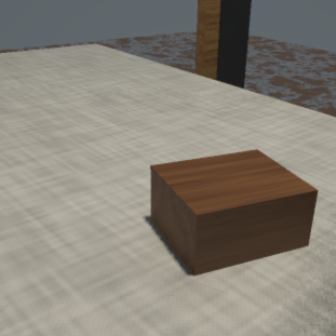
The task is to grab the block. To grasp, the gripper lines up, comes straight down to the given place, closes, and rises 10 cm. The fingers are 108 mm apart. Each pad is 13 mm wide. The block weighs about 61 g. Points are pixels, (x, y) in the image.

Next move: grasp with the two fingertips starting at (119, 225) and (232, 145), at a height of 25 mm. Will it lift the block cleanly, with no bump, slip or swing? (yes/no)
no
